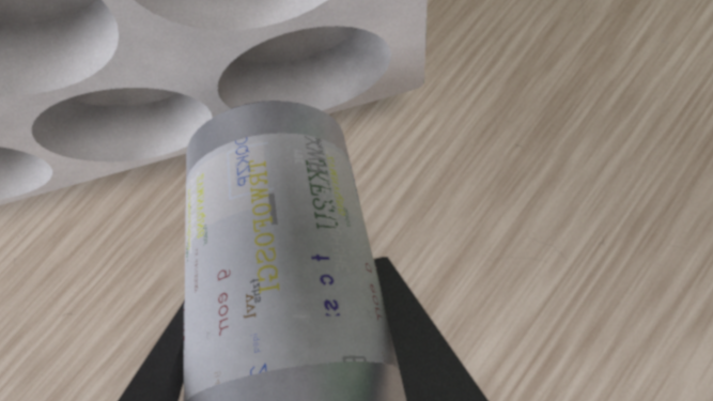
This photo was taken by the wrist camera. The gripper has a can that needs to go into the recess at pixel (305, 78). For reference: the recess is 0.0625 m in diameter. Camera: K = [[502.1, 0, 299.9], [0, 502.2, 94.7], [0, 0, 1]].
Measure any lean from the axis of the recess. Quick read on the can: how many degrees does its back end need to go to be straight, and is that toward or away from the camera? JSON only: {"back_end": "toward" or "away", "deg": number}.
{"back_end": "away", "deg": 14}

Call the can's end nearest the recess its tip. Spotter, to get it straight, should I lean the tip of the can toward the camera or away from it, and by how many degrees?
Toward the camera, 14°

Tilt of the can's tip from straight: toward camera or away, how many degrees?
Away, 14°

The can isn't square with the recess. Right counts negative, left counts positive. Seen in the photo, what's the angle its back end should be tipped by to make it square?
-3°

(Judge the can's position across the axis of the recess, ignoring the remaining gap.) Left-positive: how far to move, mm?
-19.1 mm

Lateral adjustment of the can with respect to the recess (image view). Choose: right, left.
Right

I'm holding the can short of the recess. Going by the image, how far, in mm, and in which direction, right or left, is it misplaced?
19.1 mm, left

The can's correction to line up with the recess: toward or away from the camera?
Toward
